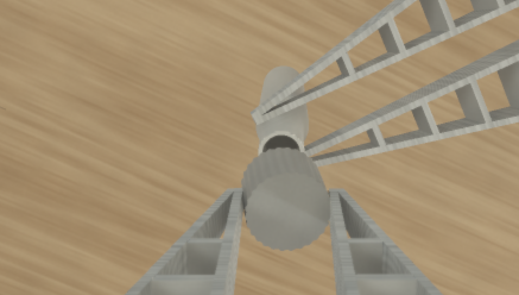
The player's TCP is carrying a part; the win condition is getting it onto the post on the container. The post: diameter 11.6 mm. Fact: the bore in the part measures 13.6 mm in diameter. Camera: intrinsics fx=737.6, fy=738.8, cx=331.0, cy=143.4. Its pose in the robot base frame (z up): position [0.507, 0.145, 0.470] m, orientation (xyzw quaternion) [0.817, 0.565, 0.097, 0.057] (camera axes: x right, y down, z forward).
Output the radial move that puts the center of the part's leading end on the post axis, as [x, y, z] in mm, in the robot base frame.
[-1.6, 0.4, 0.0]

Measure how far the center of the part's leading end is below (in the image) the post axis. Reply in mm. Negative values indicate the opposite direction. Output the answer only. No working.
2

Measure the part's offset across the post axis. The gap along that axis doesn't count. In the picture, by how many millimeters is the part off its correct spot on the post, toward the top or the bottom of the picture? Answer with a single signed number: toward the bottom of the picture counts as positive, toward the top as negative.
+2 mm

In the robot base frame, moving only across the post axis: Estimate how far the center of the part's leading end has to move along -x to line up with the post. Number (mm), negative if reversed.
2

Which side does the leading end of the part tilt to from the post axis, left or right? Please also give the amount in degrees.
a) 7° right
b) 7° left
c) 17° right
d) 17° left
b

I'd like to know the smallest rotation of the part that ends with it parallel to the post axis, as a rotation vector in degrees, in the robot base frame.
[4, -9, 0]

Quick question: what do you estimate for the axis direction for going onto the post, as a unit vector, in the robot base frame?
[-0.02, 0.05, -1.00]

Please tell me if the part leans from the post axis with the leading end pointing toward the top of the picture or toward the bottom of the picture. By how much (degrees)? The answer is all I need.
Up, 7°

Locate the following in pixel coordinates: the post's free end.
x=281, y=153

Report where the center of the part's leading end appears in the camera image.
x=281, y=184

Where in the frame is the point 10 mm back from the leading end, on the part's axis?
x=286, y=204

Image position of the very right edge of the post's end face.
x=304, y=153

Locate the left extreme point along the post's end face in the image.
x=258, y=153

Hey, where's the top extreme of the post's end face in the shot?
x=281, y=130

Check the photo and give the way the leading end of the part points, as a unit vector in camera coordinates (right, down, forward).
[-0.17, -0.36, 0.92]

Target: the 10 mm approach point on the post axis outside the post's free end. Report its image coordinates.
x=281, y=164

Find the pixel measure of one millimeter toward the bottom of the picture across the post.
3.9

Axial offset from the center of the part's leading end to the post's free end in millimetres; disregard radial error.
Can't tell exactly when looking along the axis: probably 11 to 30 mm. A side view would help.

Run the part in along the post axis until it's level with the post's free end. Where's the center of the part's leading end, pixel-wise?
x=282, y=159
